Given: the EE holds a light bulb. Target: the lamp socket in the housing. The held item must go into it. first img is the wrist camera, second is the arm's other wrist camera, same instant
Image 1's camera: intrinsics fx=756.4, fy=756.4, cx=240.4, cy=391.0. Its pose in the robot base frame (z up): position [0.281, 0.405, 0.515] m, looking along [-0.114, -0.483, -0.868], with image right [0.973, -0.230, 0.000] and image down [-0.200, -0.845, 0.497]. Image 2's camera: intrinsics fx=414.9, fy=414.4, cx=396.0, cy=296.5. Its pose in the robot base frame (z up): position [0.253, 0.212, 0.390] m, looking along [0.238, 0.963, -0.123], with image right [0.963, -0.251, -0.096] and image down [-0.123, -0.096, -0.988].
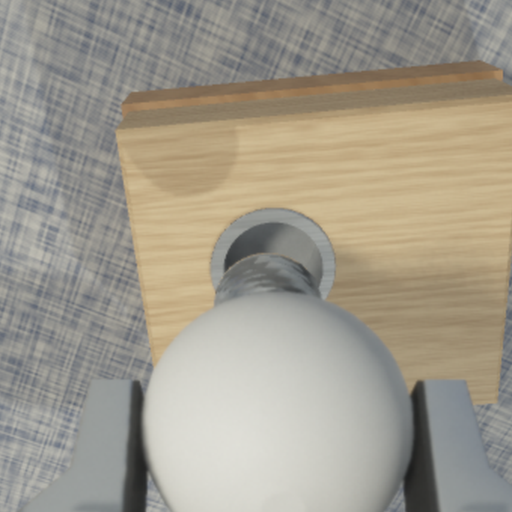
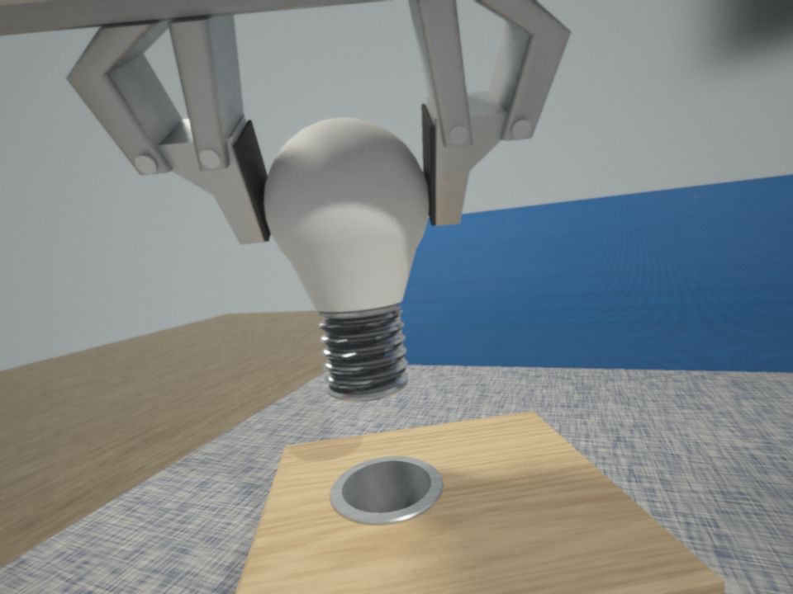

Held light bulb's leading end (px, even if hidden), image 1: (266, 302)
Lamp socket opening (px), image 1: (273, 271)
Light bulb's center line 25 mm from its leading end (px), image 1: (270, 349)
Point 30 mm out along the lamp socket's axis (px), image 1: (277, 315)
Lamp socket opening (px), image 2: (386, 484)
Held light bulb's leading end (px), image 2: (368, 387)
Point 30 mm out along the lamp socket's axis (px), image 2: (376, 390)
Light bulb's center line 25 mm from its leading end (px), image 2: (359, 307)
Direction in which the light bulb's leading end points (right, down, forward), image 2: [0.10, 0.99, 0.12]
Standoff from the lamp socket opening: 30.1 mm
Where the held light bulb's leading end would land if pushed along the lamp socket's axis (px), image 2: (378, 478)
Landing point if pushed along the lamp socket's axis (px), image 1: (263, 258)

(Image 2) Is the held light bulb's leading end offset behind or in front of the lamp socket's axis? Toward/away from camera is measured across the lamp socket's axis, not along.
Behind

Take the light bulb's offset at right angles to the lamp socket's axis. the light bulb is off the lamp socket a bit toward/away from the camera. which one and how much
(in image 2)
away, 3.8 mm

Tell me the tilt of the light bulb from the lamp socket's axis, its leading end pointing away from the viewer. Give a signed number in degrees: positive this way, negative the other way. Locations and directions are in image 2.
0

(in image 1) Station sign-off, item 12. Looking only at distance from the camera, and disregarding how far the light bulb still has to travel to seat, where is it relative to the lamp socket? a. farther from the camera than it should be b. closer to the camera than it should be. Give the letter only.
b

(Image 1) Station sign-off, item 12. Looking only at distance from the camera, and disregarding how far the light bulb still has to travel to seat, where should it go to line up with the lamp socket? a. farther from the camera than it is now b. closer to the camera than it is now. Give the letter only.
a
